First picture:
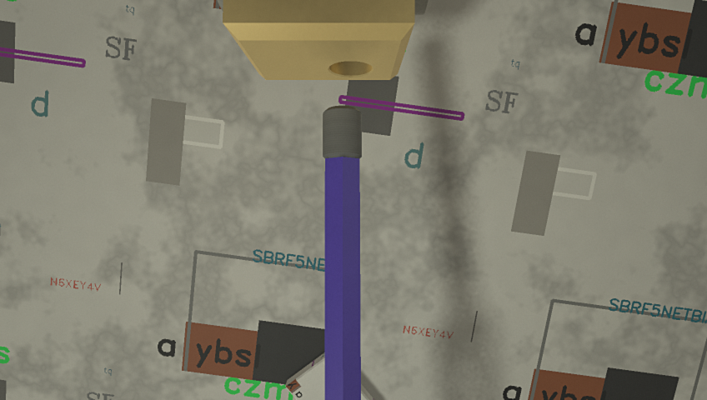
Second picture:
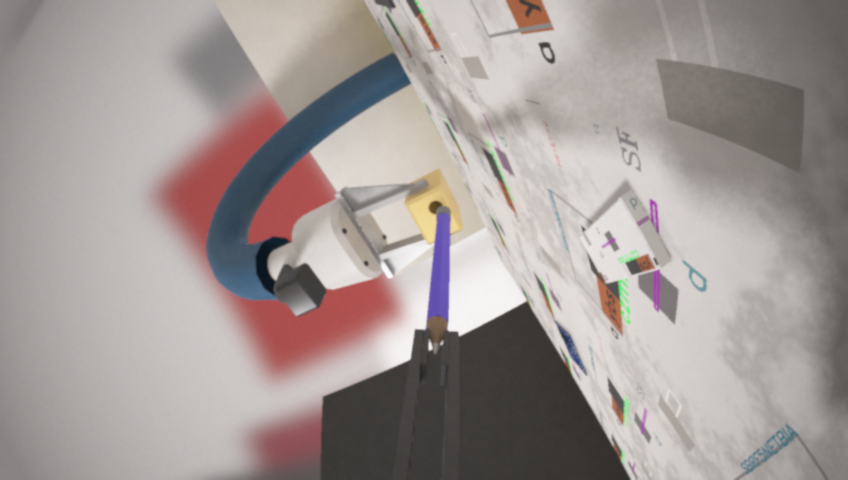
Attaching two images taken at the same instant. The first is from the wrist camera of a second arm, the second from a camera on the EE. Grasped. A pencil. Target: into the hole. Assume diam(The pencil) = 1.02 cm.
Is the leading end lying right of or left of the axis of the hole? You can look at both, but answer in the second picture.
Right
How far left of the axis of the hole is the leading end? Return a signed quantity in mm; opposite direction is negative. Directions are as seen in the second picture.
-5
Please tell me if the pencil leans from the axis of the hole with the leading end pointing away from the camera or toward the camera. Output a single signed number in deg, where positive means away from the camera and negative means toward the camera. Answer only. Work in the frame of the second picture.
-1
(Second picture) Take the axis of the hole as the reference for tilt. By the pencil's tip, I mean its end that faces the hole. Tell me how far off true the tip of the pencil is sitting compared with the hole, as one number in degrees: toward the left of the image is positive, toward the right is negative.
-3°
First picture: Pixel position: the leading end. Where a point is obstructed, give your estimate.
(342, 110)
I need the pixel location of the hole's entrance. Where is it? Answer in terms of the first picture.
(350, 69)
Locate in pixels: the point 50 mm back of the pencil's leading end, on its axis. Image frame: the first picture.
(342, 304)
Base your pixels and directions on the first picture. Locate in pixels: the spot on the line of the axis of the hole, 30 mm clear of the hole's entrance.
(350, 189)
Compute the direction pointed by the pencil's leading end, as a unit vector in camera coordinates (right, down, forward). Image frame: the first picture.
[0.00, -1.00, 0.07]
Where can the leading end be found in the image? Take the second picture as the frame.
(443, 212)
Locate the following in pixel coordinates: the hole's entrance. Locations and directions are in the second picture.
(436, 207)
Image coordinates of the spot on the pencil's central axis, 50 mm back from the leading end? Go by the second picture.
(441, 245)
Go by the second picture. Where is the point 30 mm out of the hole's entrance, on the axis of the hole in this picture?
(436, 224)
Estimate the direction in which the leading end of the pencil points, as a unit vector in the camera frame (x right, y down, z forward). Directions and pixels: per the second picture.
[0.08, -0.46, 0.88]
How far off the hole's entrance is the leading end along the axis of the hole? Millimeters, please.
9 mm
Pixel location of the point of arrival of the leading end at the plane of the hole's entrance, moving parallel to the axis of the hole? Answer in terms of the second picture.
(443, 207)
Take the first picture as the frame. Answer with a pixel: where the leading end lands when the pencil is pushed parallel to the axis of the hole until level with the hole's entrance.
(342, 76)
